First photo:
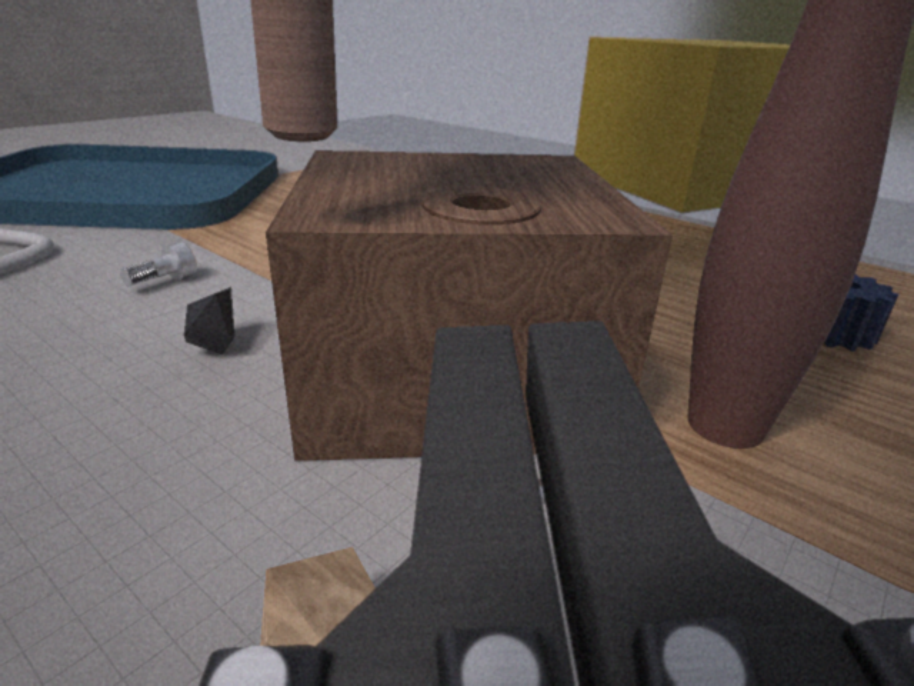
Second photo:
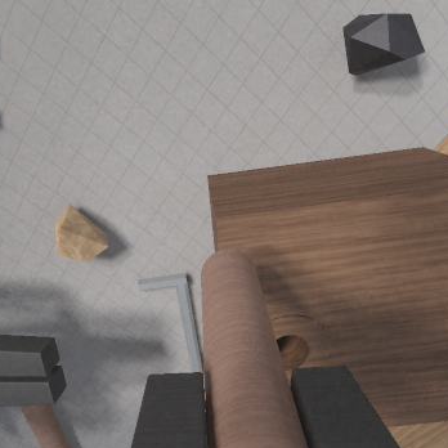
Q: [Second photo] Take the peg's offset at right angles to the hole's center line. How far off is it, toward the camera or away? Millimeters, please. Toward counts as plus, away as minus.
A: +43 mm
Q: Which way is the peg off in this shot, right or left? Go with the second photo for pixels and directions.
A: It's off to the left.
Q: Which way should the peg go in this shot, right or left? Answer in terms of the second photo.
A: It should go right.
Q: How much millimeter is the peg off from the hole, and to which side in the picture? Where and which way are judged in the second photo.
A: 10 mm to the left
